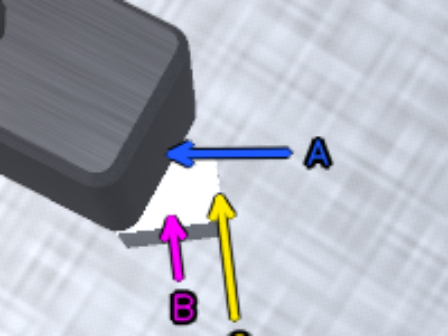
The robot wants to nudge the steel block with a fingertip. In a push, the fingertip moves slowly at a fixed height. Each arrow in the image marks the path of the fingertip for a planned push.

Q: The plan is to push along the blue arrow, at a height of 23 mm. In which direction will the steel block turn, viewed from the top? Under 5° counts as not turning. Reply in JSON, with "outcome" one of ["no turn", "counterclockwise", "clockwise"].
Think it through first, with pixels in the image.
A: The push goes from (287, 152) to (171, 154).
In the image, it goes mostly left.
The center of mass is at (168, 199). Projected to the push's height, it's at (166, 194).
The push's line passes above the center of mass.
Pushing left, above the center of mass, turns it counterclockwise.
Answer: {"outcome": "counterclockwise"}
